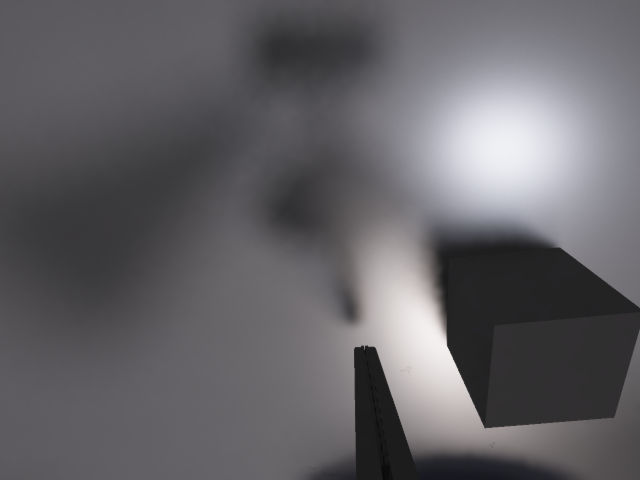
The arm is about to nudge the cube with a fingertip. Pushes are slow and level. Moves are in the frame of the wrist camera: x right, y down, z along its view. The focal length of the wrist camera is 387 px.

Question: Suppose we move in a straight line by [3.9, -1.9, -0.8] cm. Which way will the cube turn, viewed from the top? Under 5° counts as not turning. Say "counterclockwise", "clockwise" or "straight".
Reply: clockwise
